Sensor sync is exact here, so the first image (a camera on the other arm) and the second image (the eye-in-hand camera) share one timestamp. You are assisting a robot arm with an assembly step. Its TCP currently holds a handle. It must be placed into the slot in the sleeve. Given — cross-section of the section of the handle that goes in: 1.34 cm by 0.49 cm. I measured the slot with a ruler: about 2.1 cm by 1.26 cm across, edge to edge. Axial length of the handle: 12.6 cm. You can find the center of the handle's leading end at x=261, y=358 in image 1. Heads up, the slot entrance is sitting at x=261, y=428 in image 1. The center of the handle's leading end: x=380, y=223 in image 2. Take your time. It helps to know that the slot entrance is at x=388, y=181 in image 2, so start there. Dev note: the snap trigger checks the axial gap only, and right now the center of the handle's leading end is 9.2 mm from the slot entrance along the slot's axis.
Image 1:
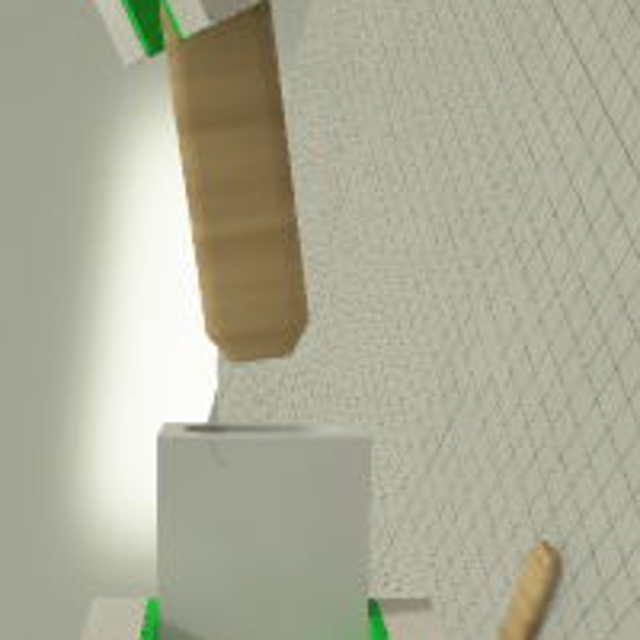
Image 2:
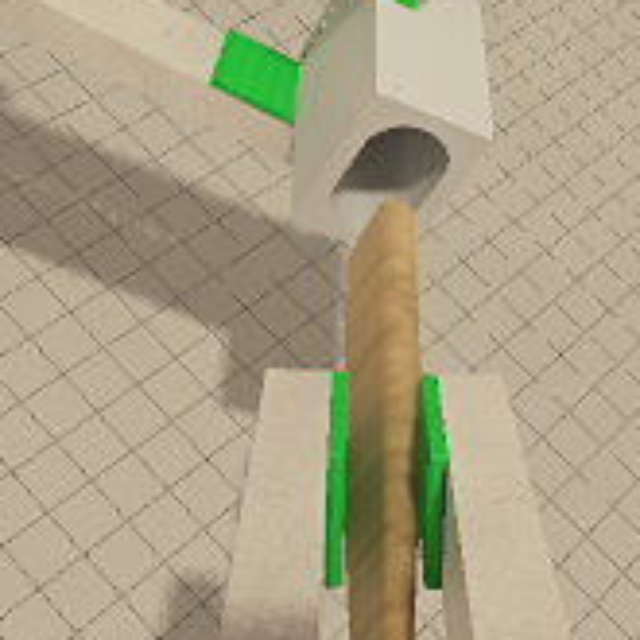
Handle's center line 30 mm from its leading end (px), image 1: x=229, y=117
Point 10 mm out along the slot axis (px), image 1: x=262, y=351
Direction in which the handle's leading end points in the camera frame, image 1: [0.14, 0.97, 0.22]
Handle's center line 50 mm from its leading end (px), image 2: x=381, y=498
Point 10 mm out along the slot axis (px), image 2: x=389, y=231
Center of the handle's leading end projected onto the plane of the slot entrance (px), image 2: x=379, y=177
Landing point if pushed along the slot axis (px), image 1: x=261, y=429
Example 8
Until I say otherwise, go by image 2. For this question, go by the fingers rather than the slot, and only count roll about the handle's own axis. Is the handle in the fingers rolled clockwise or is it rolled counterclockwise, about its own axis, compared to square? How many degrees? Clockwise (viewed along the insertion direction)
Clockwise, 26°
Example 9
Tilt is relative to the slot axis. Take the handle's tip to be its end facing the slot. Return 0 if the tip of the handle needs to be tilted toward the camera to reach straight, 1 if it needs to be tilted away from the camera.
0
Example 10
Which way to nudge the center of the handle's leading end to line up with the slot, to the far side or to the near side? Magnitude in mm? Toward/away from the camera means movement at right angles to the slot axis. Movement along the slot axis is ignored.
Far side, 1 mm
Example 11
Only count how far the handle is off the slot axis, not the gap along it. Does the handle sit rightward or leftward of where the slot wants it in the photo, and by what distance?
Leftward, 1 mm
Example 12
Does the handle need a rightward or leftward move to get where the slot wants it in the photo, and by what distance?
Rightward, 1 mm
